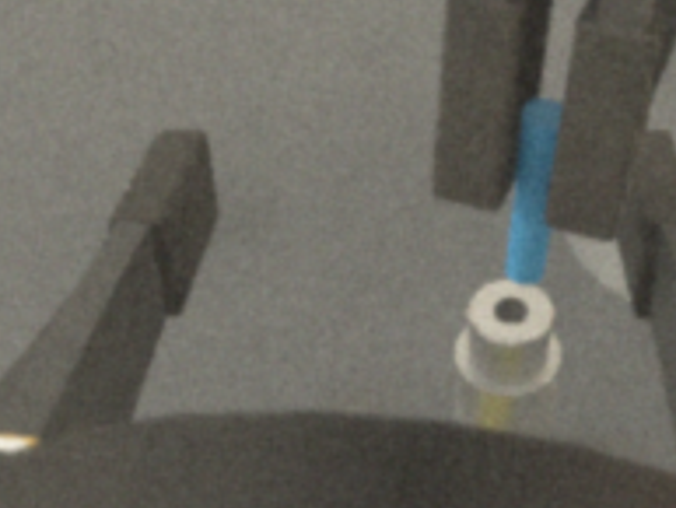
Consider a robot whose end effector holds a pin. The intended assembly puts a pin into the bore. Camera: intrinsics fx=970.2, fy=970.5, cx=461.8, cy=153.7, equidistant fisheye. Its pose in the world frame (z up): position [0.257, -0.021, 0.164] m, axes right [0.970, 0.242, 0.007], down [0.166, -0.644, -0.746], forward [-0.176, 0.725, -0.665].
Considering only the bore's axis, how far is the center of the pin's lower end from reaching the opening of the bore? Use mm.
18 mm
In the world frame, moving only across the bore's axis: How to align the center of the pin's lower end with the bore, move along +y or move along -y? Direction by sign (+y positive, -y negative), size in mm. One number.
+7
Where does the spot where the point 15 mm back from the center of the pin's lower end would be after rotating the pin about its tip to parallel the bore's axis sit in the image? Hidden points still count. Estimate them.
[531, 192]
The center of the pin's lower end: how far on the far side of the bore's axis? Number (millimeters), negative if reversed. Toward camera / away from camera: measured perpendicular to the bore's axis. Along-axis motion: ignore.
-7
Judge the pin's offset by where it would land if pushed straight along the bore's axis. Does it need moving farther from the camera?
Yes.
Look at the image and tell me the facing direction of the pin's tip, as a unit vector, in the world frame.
[-0.04, 0.05, -1.00]
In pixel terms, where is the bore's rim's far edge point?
[512, 296]
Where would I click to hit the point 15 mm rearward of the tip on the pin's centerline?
[535, 197]
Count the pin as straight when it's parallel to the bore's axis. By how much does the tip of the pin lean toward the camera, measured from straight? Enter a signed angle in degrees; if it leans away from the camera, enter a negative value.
-3°
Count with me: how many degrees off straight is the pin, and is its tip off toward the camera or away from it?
3 degrees, away from the camera.
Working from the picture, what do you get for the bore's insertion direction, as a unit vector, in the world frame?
[0.00, 0.00, -1.00]
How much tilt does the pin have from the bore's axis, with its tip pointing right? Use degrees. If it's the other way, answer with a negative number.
-2
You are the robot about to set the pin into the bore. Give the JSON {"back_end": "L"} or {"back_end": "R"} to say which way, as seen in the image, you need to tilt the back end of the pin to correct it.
{"back_end": "L"}
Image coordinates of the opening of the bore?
[511, 310]
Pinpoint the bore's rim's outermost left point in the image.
[493, 309]
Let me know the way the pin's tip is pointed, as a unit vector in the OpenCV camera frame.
[-0.04, 0.71, 0.71]
